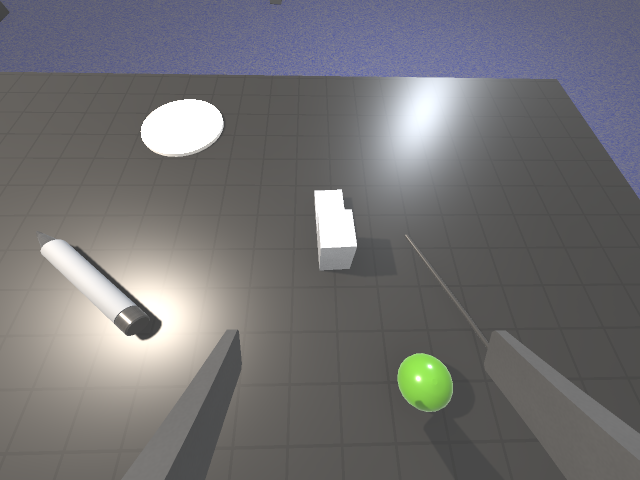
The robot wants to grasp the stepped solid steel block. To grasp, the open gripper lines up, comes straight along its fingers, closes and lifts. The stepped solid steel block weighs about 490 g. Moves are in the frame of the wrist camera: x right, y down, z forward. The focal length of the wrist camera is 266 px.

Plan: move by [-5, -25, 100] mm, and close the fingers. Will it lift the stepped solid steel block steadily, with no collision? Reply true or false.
false

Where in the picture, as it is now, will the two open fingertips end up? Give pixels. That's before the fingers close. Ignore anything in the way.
[274, 259] and [397, 260]

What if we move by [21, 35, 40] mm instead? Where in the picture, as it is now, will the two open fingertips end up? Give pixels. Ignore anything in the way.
[303, 384] and [479, 384]
